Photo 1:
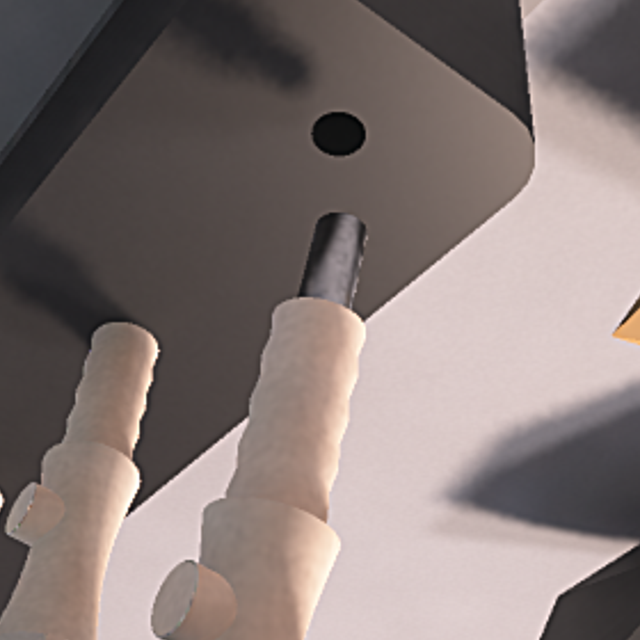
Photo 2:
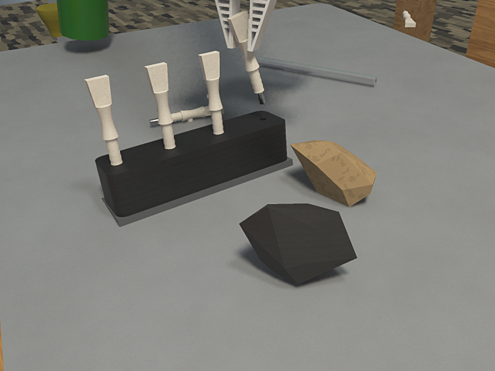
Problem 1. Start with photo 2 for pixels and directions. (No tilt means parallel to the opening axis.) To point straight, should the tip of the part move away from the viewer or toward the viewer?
toward
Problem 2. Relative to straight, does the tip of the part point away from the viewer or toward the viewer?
away
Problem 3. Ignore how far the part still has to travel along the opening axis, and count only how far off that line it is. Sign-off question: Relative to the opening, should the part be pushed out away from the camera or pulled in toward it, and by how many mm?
Out away from the camera, 0.8 mm
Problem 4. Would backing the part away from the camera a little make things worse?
No
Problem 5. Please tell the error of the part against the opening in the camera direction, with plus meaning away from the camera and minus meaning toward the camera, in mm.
-0.8 mm
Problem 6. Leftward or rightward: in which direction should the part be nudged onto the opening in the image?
Leftward
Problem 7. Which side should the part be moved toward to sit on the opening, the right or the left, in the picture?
left
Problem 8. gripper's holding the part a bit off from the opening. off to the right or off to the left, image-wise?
to the right
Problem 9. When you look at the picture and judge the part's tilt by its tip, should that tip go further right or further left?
The tip should go further left.
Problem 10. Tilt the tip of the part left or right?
Left
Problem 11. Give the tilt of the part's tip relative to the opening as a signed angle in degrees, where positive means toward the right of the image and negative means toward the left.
+11°
